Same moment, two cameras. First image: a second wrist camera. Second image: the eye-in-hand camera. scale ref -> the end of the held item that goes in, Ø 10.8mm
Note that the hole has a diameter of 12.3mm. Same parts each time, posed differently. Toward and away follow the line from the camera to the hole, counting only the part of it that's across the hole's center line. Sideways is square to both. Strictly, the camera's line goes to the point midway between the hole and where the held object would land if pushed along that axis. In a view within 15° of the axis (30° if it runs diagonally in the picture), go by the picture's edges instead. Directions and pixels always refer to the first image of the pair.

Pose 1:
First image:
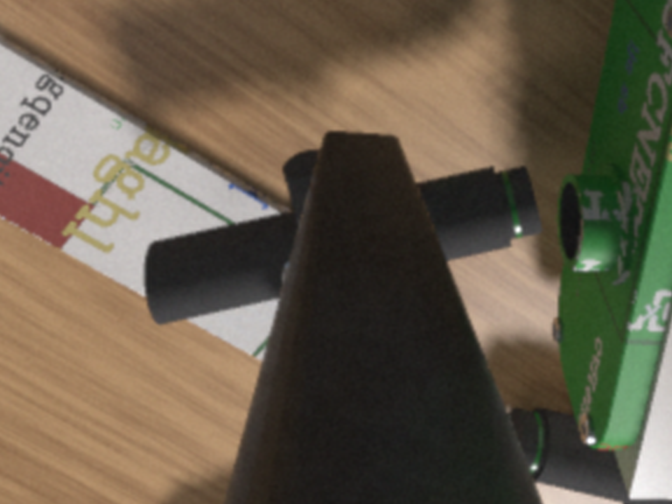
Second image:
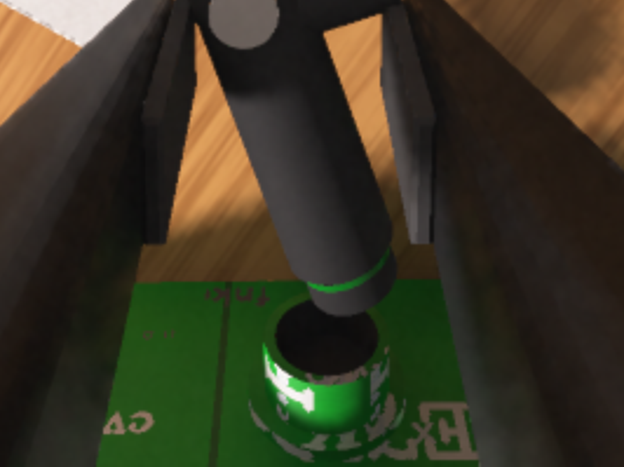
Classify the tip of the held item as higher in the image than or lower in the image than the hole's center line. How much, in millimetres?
higher, 3 mm

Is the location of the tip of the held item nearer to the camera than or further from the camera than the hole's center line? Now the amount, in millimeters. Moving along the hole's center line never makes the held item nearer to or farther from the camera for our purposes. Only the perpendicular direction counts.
nearer, 2 mm
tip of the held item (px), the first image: [534, 198]
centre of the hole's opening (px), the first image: [569, 220]
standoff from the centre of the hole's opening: 6 mm

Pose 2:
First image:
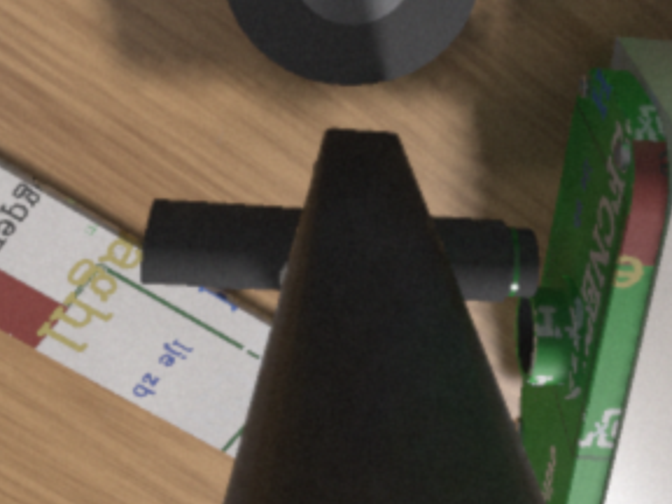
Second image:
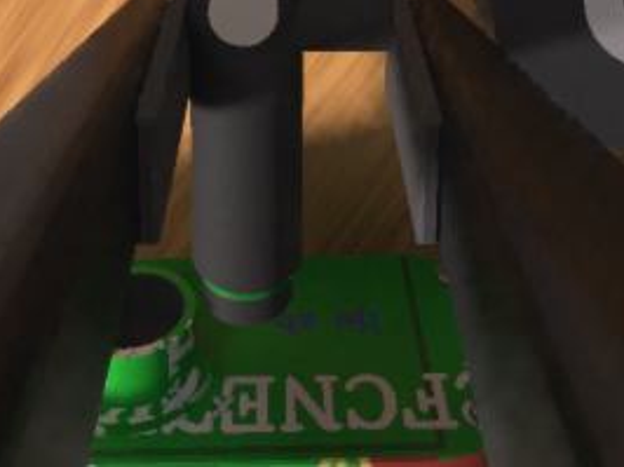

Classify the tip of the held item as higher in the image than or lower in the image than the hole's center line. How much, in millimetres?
higher, 11 mm

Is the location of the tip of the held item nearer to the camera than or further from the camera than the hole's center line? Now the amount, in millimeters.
nearer, 8 mm
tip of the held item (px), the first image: [531, 262]
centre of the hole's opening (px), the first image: [525, 333]
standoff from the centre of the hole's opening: 1 mm

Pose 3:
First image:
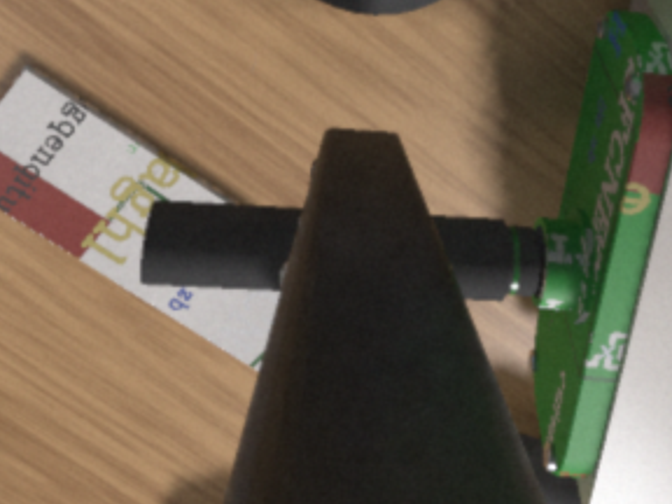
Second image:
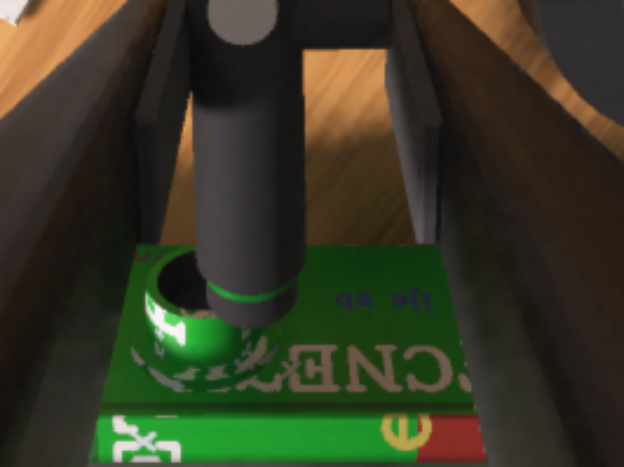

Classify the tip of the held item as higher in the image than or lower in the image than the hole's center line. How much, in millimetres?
0 mm

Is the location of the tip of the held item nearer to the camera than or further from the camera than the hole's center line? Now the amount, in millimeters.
nearer, 10 mm
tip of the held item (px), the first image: [532, 260]
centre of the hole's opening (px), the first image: [538, 260]
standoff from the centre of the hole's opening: 3 mm
